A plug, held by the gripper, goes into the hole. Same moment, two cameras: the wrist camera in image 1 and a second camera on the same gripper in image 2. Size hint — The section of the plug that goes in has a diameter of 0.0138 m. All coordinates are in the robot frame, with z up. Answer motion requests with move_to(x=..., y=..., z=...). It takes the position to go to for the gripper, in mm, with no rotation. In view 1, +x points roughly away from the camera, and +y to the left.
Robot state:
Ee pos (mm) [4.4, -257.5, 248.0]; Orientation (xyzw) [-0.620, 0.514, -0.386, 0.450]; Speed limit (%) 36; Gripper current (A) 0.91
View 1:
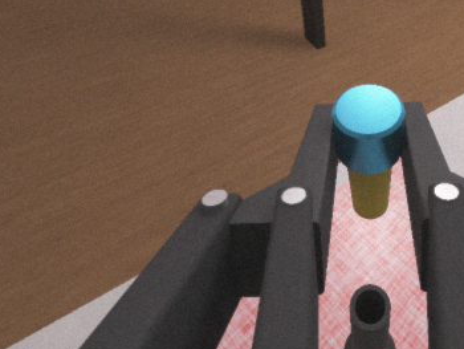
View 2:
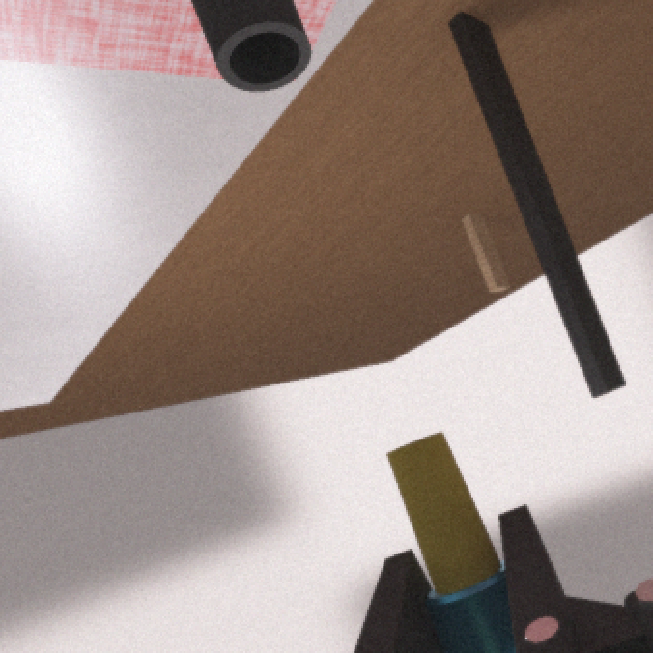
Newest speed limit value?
36%
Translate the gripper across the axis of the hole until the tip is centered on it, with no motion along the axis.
move_to(x=4.4, y=-257.6, z=248.0)
